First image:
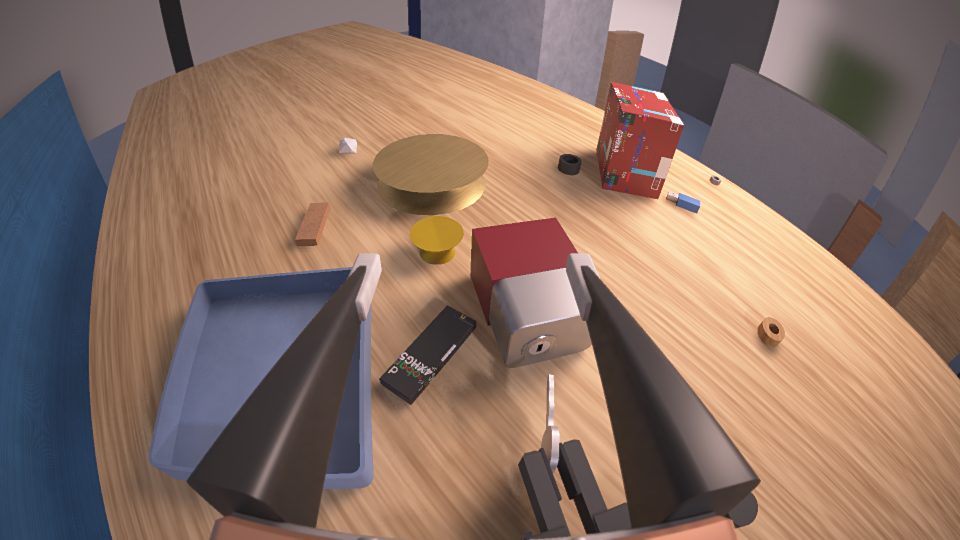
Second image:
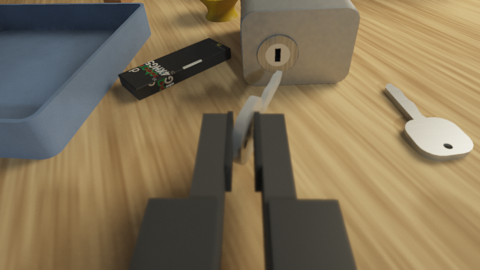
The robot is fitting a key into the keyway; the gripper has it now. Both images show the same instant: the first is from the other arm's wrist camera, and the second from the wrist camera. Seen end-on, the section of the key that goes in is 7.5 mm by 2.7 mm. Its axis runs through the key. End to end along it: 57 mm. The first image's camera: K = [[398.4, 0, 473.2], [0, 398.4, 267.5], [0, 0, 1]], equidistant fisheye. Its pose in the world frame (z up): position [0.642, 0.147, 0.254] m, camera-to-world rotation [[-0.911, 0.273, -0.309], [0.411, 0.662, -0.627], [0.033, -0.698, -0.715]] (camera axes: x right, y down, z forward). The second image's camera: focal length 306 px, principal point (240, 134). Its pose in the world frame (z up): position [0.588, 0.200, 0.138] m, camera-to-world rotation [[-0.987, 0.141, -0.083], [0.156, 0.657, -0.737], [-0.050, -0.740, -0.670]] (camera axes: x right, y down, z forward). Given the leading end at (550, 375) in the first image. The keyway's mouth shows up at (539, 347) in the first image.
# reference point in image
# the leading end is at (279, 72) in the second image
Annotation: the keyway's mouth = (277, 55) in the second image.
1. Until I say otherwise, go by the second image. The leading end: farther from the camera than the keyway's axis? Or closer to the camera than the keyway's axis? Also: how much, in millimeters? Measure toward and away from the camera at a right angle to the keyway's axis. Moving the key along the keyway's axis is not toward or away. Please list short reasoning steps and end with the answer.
The second image: leading end at (279, 72), keyway at (277, 55)
The first image: leading end at (550, 375), keyway at (539, 347)
Let g be the gap along the axis, d the offset away from the second image's camera, and s the offset to the right in the second image
s ≈ -0.6 mm
In the second image it looks 8.6 mm out along the axis: 0.47 g + 0.88 d = 8.6
In the first image it looks 17.2 mm out along the axis: 0.88 g + 0.46 d + 0.09 s = 17.2
Solving: g = 20.1 mm, d = -1.0 mm
Final answer: closer, 1.0 mm
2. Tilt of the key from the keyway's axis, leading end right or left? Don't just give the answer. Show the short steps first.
Leading end at (279, 72)
50 mm back along its center line: (243, 138)
If it were straight, that would be at (290, 141)
The difference has a component of 46.0 px left
At about 2.6 px/mm, that's 46.0 / 2.6 = 17.7 mm
Its tail end leans asin(17.7 / 50) = 21° that way, so its leading end points right
Final answer: right
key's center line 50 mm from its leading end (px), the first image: (549, 459)
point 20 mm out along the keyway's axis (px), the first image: (551, 375)
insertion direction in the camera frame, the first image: [-0.25, -0.70, 0.67]
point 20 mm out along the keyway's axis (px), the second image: (280, 74)
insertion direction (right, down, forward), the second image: [0.01, -0.67, 0.74]
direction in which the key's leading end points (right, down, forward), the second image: [0.37, -0.65, 0.66]
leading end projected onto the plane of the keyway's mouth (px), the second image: (276, 53)
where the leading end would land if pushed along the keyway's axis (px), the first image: (538, 347)
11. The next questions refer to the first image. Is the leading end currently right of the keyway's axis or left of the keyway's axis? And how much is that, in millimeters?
left, 0.4 mm
